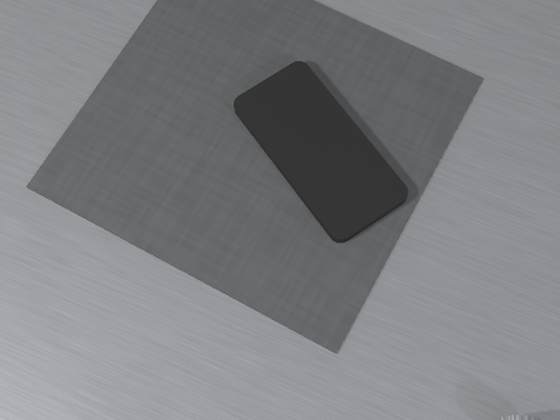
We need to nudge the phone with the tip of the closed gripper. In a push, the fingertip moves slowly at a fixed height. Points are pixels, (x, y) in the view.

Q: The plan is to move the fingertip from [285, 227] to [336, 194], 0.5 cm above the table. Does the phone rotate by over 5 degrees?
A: Yes.
